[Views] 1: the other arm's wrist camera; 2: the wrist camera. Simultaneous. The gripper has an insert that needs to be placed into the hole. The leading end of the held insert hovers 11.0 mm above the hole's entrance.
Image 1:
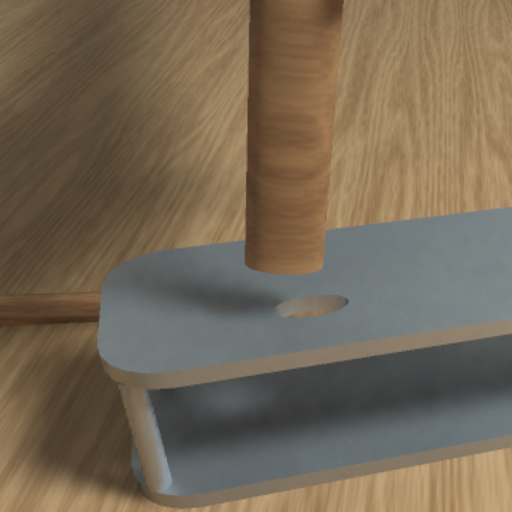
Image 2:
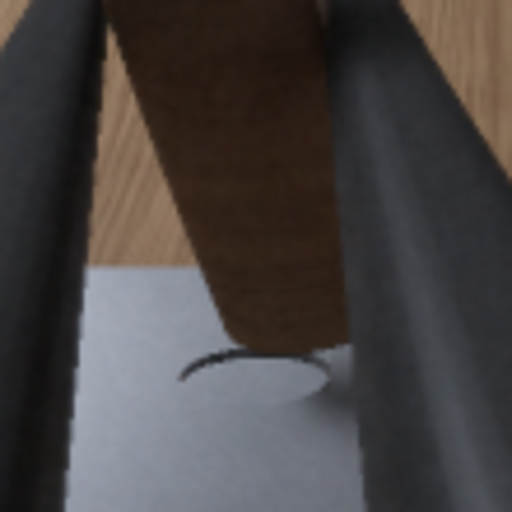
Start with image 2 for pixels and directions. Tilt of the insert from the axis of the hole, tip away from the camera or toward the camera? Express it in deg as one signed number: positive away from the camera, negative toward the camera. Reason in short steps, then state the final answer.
If it were straight, the insert would be seen about 24° from end-on
It's seen about 26° from end-on
Its back end leans 26 - 24 = 2° away from the camera, so its tip points toward the camera
Final answer: -2
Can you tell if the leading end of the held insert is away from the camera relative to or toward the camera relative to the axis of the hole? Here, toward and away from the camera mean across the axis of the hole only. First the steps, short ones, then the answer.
Image 2: tip at (301, 324), hole at (255, 376)
Image 1: tip at (284, 264), hole at (311, 305)
Let g be the gap along the axis, d the offset away from image 2's camera, and s the offset to the right in image 2
s ≈ 3.9 mm
In image 2 it looks 6.3 mm out along the axis: 0.36 g + 0.93 d - 0.03 s = 6.3
In image 1 it looks 8.4 mm out along the axis: 0.86 g - 0.51 d + 0.04 s = 8.4
Solving: g = 11.1 mm, d = 2.6 mm
Final answer: away
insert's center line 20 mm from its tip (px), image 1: (289, 166)
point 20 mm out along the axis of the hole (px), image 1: (300, 214)
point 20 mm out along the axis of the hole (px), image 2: (260, 311)
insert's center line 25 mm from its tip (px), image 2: (269, 218)
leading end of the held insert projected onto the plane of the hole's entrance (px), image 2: (296, 359)
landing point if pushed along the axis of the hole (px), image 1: (290, 313)
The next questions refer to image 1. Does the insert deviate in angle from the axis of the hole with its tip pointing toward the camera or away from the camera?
away
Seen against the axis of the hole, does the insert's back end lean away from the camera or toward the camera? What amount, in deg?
2° toward
